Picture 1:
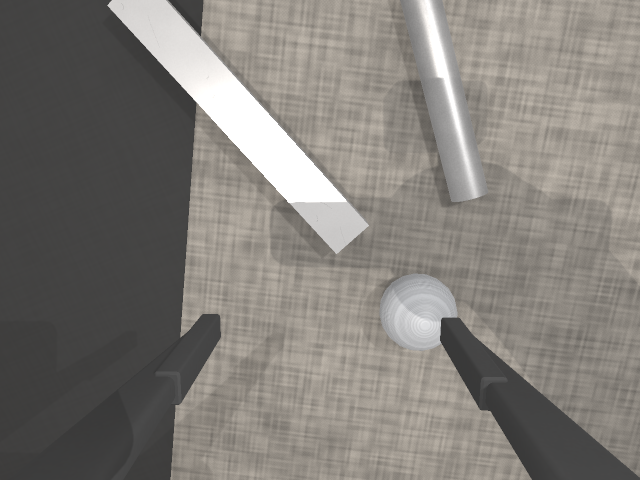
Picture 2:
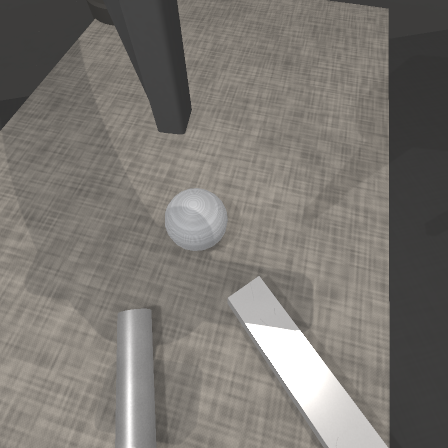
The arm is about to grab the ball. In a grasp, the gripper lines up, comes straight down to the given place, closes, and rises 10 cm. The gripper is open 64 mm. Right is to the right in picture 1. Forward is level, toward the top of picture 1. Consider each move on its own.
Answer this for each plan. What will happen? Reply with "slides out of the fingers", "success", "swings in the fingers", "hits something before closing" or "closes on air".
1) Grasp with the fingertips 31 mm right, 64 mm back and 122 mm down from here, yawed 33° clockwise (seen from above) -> closes on air
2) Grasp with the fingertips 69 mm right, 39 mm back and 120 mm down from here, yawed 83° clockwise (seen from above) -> slides out of the fingers
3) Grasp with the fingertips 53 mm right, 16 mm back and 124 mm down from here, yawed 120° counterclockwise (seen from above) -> hits something before closing
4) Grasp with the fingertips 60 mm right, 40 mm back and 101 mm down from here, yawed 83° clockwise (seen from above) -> closes on air
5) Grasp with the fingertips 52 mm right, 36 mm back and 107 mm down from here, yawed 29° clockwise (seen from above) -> slides out of the fingers
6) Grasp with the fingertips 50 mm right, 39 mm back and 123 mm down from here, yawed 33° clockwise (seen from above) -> success
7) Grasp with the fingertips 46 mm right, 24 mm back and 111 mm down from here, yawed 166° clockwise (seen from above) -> slides out of the fingers
